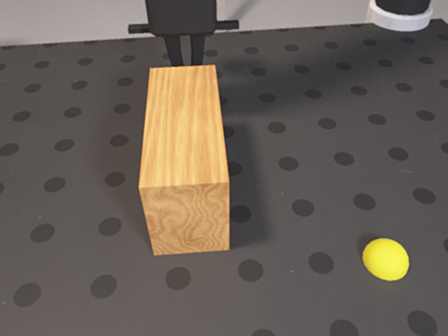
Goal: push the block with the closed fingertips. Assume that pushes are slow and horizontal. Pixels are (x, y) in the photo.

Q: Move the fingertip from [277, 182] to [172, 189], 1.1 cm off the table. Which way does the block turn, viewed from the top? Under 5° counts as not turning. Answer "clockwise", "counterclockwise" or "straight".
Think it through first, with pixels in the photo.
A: In the photo, it goes mostly left.
The center of mass is at [186, 152]. Projected to the push's height, it's at [189, 175].
The push's line passes below the center of mass.
Pushing left, below the center of mass, turns it clockwise.
Answer: clockwise
